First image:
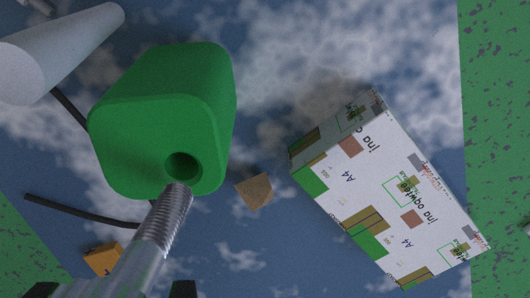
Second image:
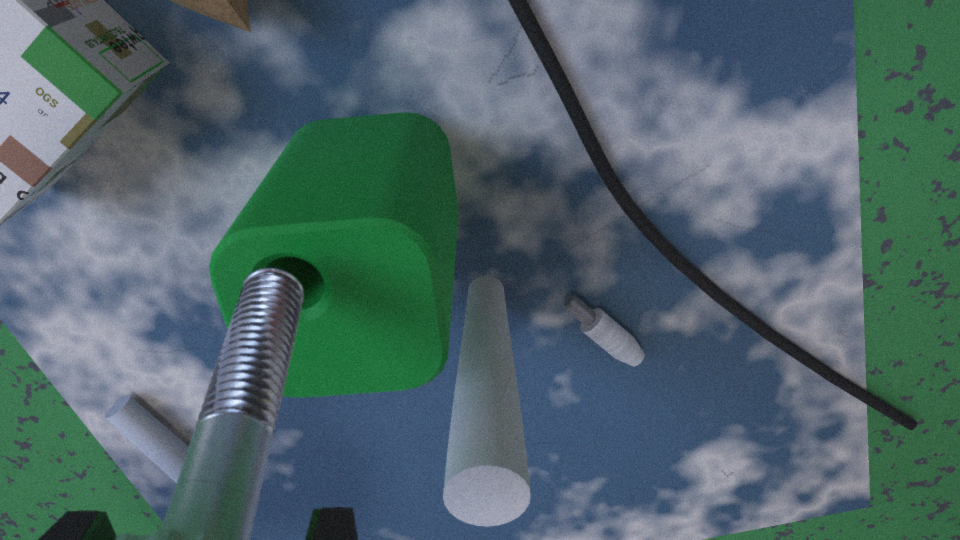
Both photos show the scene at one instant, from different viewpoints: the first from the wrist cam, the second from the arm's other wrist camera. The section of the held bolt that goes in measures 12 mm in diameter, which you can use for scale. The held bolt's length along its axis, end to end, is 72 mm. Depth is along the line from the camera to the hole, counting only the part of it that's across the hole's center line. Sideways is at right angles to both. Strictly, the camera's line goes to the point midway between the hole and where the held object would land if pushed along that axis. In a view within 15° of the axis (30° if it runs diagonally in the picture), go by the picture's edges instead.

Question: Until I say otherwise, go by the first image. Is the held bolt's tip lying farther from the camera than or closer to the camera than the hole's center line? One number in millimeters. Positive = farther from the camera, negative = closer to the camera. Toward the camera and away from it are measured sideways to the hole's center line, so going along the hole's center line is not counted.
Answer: +4.8
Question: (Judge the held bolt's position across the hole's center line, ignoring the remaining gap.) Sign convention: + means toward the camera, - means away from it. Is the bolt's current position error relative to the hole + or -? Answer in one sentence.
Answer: The error is -.
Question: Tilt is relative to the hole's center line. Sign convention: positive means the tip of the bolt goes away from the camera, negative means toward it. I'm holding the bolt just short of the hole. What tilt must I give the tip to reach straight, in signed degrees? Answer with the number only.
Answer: -6
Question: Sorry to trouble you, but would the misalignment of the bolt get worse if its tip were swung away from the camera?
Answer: Yes
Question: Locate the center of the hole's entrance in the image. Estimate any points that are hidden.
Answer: [180, 169]
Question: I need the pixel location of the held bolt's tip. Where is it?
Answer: [178, 194]
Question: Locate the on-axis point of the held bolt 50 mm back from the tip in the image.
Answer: [124, 292]
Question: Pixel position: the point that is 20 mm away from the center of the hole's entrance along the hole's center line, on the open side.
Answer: [169, 201]
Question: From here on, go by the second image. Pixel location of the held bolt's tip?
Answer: [274, 290]
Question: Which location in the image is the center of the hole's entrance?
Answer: [290, 288]
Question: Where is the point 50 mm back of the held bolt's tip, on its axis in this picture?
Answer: [210, 518]
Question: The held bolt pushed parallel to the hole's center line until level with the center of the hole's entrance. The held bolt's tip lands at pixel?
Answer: [285, 267]
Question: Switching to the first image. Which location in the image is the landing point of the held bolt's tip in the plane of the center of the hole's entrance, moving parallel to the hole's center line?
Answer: [183, 180]
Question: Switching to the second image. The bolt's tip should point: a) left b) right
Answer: b
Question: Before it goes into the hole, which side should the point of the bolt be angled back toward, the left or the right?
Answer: It should be angled back toward the right.
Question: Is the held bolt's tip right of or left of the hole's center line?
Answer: left
